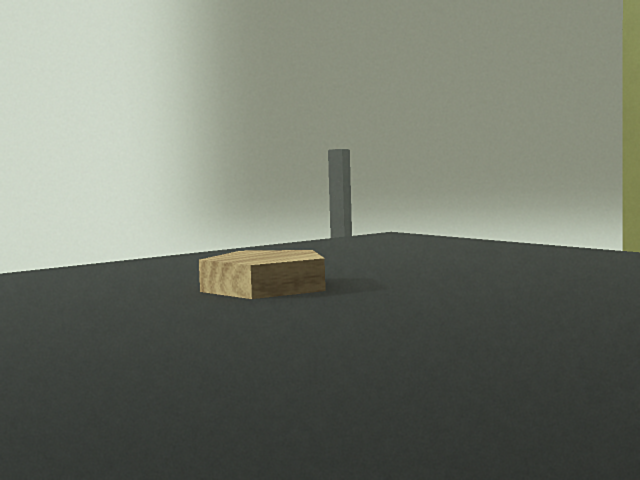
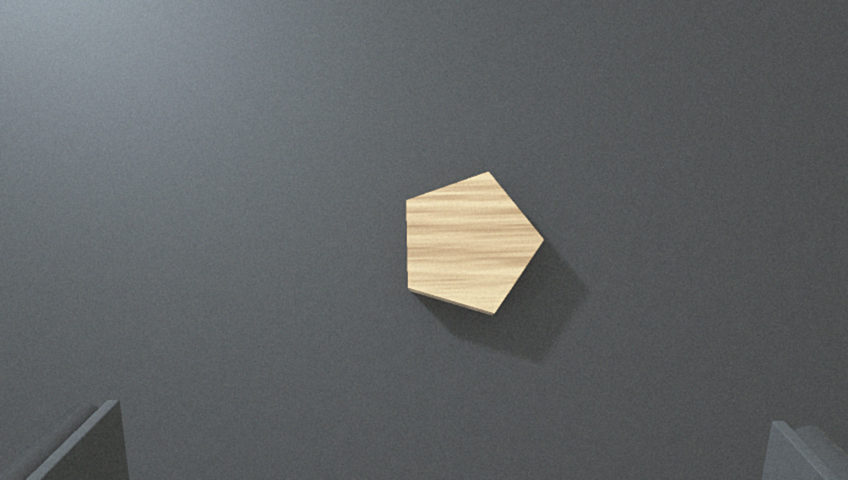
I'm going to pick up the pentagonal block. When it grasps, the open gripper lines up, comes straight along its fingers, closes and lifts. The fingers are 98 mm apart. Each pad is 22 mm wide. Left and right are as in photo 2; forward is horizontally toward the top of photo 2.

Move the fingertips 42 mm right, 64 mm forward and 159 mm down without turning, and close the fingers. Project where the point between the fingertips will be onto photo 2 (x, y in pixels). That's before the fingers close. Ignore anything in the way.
[540, 240]

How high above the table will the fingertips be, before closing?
7 mm

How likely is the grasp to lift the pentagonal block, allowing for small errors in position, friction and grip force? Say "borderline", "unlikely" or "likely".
unlikely
